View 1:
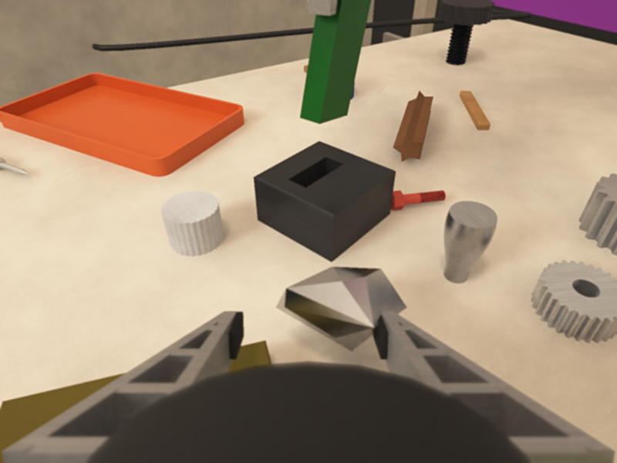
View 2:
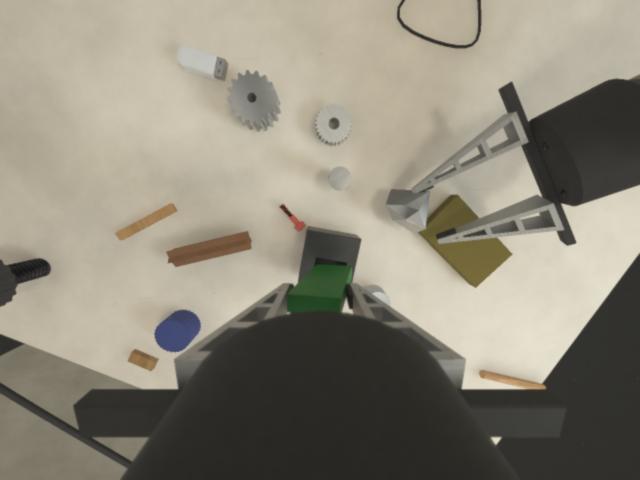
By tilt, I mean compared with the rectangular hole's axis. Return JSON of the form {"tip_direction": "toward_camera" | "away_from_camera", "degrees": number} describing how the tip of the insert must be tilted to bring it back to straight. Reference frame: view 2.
{"tip_direction": "toward_camera", "degrees": 7}
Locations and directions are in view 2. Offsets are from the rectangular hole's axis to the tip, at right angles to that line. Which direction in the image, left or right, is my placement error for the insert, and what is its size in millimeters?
Right, 2 mm
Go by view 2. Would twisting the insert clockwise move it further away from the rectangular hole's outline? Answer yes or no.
No
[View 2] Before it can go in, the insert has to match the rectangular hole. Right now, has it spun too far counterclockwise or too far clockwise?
counterclockwise
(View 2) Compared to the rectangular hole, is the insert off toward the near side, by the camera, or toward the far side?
Toward the near side, 4 mm.
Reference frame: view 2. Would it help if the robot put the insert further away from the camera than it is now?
Yes
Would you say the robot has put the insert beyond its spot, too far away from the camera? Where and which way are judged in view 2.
No
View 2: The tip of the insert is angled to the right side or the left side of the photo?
It is angled to the right side.
